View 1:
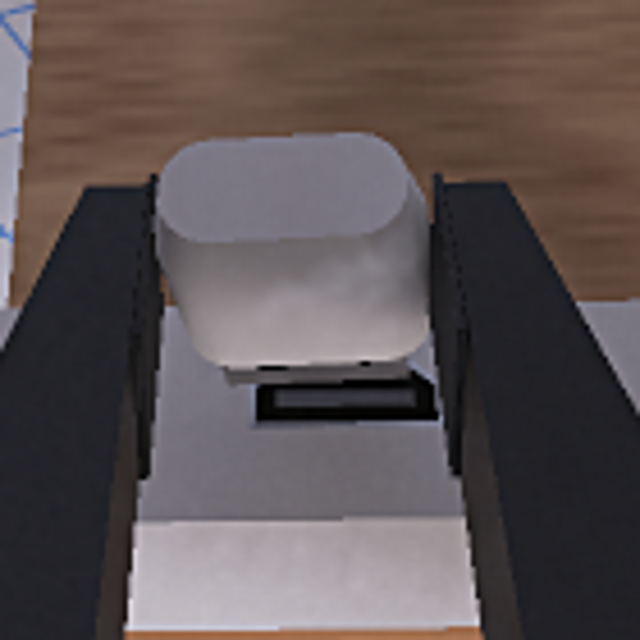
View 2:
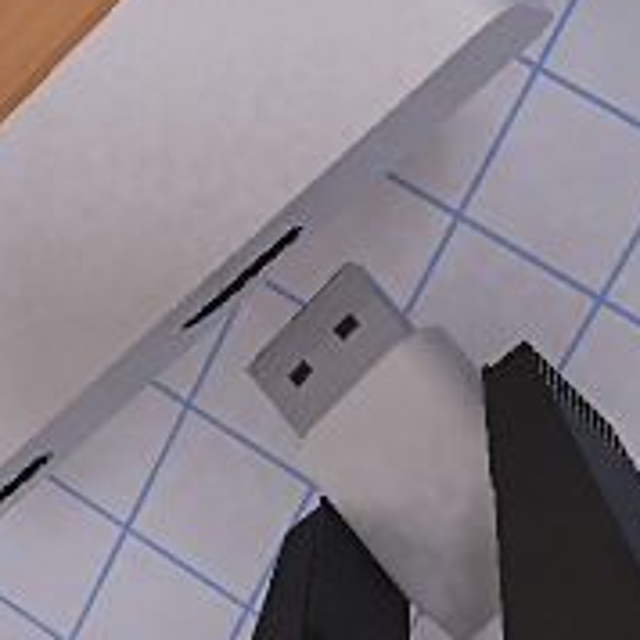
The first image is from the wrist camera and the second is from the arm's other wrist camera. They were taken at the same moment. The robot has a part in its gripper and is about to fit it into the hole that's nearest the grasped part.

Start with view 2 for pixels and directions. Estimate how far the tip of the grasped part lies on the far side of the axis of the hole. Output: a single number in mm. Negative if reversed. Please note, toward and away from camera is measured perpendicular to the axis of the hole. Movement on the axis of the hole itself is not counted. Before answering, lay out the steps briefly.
View 2: tip at [306, 315], hole at [245, 276]
View 1: tip at [317, 354], hole at [345, 393]
Let g be the gap along the axis, d the offset away from view 2's camera, and s the offset to the right in view 2
s ≈ 2.2 mm
In view 2 it looks 6.1 mm out along the axis: 0.98 g + 0.18 d = 6.1
In view 1 it looks 2.8 mm out along the axis: 0.48 g + 0.84 d + 0.26 s = 2.8
Solving: g = 6.4 mm, d = -1.0 mm
So: -1.0

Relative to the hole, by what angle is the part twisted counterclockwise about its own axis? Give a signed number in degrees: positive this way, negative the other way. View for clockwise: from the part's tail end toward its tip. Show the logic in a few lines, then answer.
Across its tip, its midline runs from [256, 367] to [357, 261]
Matched to the hole, that would run from [257, 367] to [357, 261]
So it's rolled about 0°
So: 0

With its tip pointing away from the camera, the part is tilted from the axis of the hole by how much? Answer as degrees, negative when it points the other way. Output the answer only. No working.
12
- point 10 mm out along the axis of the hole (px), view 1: [349, 330]
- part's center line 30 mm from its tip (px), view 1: [284, 198]
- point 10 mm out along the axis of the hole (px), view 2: [313, 362]
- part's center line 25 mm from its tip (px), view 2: [480, 528]
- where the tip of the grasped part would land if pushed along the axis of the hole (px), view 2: [263, 260]
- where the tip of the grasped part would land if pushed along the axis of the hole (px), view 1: [316, 394]
